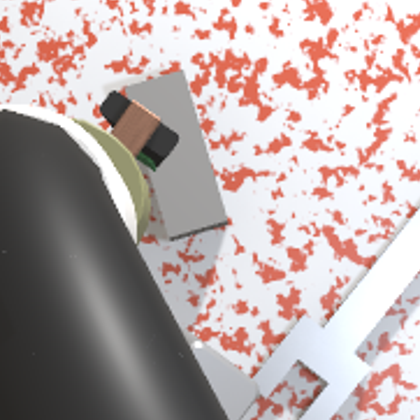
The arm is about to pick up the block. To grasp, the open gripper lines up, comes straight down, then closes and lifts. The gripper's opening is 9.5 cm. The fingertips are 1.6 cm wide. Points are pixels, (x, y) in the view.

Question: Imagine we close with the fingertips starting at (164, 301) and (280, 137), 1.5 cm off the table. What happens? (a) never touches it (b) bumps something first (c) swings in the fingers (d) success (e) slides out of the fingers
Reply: e
